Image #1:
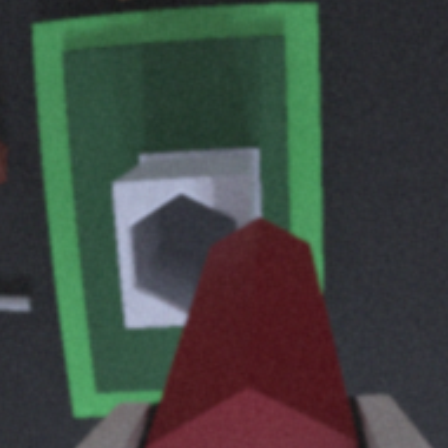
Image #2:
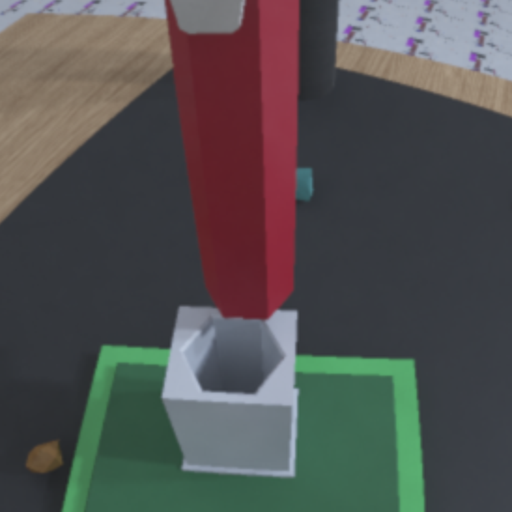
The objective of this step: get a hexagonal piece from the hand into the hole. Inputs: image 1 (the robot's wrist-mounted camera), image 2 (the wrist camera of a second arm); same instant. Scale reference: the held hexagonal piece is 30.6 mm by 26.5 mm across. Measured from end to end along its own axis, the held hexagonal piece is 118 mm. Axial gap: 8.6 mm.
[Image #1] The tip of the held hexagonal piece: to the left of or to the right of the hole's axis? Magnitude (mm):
Right, 21 mm
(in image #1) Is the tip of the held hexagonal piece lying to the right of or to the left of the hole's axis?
Right
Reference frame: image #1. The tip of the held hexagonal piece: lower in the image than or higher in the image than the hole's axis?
Lower
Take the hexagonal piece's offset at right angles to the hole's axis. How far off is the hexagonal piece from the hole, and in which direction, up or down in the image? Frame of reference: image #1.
4 mm down
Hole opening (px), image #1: (184, 253)
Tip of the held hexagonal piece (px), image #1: (261, 272)
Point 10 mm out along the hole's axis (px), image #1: (180, 261)
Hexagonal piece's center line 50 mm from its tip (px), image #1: (259, 330)
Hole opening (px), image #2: (232, 353)
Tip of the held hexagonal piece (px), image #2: (249, 288)
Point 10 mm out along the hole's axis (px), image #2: (230, 336)
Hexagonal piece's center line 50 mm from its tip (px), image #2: (241, 175)
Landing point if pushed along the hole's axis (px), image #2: (250, 303)
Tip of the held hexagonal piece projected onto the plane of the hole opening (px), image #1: (261, 264)
